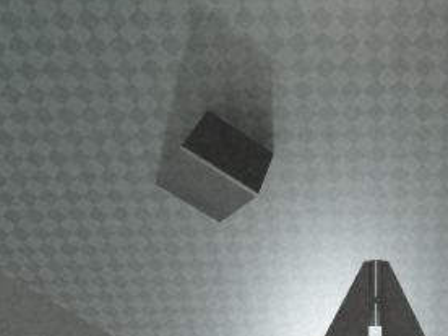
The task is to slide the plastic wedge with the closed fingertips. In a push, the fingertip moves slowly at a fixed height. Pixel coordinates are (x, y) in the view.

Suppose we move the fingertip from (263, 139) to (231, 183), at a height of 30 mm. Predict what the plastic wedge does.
It slides, and turns clockwise by about 15° (seen from above).
